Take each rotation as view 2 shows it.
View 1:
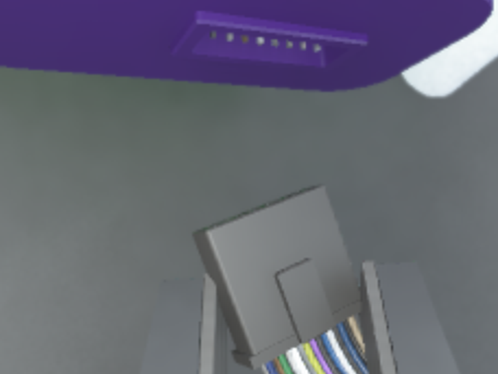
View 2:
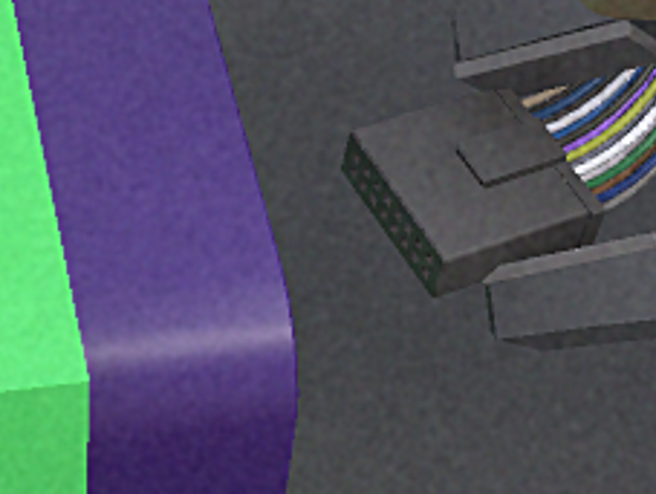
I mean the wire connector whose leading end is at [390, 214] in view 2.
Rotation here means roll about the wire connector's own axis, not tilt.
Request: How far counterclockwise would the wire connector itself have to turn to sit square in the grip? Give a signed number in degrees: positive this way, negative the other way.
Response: -28
